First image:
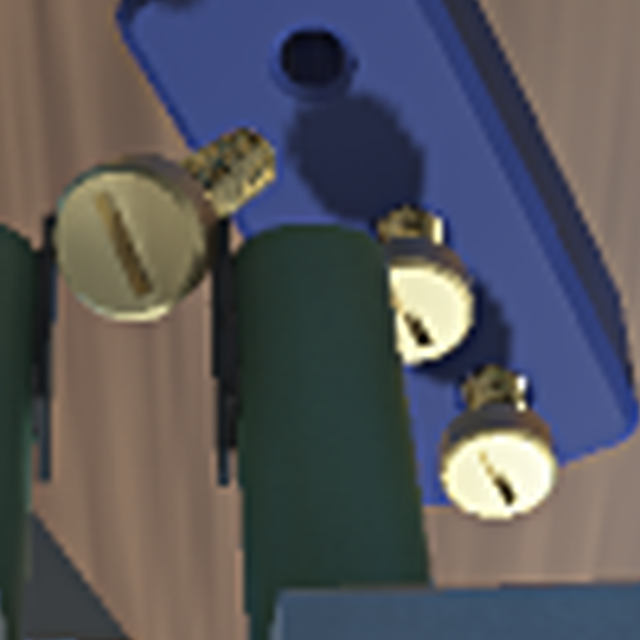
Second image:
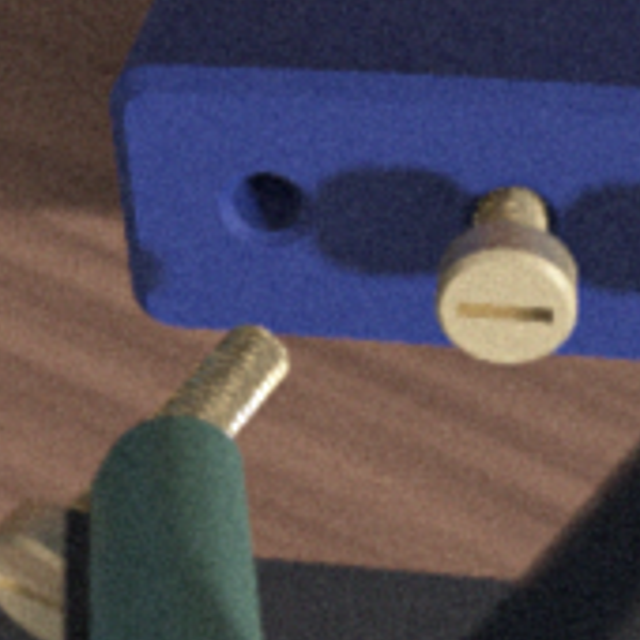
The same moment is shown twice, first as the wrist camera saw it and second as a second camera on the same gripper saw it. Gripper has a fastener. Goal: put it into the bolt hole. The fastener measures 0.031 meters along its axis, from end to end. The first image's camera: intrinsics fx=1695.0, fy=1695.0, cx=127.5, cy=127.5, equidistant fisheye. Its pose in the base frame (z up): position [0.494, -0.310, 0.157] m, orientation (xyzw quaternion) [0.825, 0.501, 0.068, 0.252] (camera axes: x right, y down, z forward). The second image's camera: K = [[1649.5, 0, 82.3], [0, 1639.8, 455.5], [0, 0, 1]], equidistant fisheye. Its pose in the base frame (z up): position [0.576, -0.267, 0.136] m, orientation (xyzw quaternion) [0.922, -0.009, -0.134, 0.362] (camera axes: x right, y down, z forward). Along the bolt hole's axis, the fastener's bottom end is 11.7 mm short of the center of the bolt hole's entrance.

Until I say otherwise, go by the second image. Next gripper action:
Swing the fastener's tail end 20.6° right and 7.5° to the near side, pivoting on its tip. Move the fastener 2.6 mm left and 6.0 mm to the near side. Then push it straight in.
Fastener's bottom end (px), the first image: (245, 161)
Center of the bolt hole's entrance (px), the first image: (312, 63)
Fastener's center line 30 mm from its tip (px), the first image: (129, 239)
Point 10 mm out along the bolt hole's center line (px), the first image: (307, 115)
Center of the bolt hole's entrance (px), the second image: (265, 208)
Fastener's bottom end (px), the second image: (259, 350)
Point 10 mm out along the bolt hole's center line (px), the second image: (246, 276)
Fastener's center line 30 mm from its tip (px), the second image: (47, 586)
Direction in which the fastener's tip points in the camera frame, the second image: [0.58, -0.61, 0.54]
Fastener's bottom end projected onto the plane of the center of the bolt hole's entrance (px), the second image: (280, 269)
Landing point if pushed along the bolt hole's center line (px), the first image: (255, 98)
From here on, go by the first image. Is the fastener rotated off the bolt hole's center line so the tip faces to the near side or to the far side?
Far side
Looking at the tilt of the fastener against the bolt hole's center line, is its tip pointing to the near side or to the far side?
Far side
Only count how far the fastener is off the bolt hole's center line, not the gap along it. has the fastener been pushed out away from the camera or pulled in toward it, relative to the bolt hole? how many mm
pushed out away from the camera, 4.4 mm
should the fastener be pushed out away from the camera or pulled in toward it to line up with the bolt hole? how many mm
pulled in toward the camera, 4.4 mm
